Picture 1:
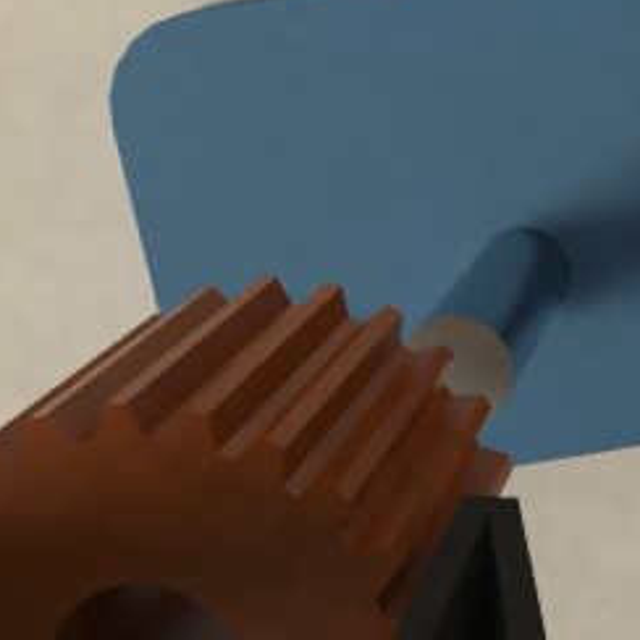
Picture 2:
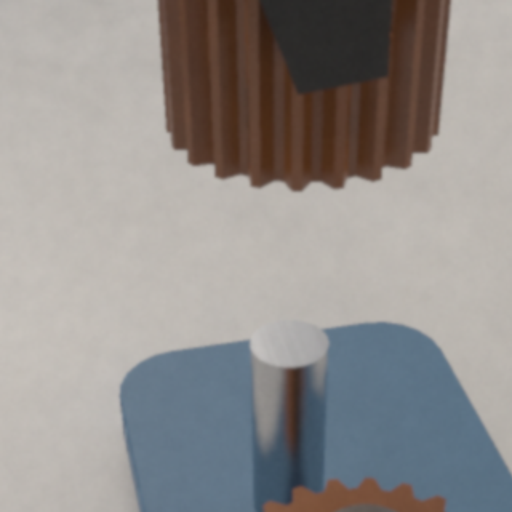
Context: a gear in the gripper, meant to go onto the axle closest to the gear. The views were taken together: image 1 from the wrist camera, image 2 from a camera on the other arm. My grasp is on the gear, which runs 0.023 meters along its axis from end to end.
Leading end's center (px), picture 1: [290, 498]
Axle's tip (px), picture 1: [455, 372]
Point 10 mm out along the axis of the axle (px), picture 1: [426, 415]
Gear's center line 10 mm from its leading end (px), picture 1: [236, 566]
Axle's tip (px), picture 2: [289, 342]
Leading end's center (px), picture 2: [301, 122]
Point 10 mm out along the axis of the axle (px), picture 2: [289, 280]
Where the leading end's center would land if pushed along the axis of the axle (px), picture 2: [299, 322]
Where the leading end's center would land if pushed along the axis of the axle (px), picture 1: [405, 354]
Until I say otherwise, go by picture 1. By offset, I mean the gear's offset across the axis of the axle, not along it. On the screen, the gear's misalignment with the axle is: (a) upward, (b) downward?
(a) upward
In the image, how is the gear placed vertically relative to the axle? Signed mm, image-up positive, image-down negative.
+2 mm
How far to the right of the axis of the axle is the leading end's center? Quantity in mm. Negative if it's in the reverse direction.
-5
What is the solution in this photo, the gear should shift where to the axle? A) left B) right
B
